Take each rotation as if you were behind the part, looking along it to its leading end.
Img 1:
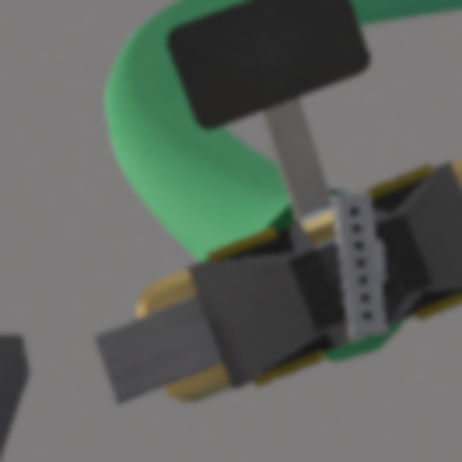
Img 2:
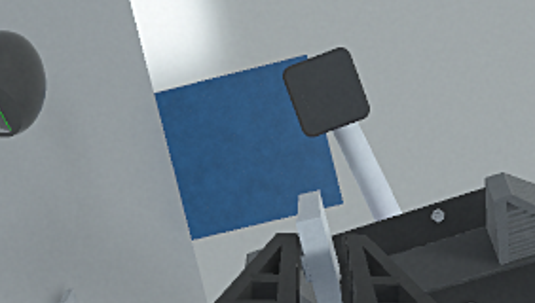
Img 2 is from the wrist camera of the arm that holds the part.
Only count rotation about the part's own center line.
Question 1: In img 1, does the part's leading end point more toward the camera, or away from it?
Toward

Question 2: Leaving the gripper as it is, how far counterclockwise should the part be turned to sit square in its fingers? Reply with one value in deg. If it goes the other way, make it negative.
-15

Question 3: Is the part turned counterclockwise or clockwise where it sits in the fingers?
Counterclockwise
